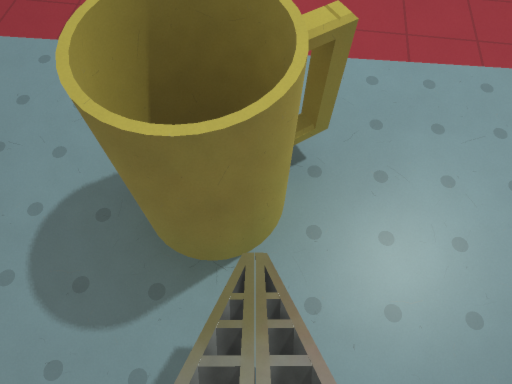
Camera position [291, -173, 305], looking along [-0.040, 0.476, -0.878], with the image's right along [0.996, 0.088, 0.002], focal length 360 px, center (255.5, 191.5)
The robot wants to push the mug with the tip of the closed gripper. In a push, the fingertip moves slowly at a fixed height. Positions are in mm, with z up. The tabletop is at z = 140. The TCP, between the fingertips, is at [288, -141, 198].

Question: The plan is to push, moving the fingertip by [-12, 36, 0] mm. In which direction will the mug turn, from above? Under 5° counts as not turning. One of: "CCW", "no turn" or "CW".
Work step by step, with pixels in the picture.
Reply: The push goes from [254, 270] to [231, 166].
In the picture, it goes mostly up.
The center of mass is at [220, 140]. Projected to the push's height, it's at [216, 115].
The push's line passes through the center of mass.
Pushing up, through the center of mass, slides it with almost no turn.
Answer: no turn
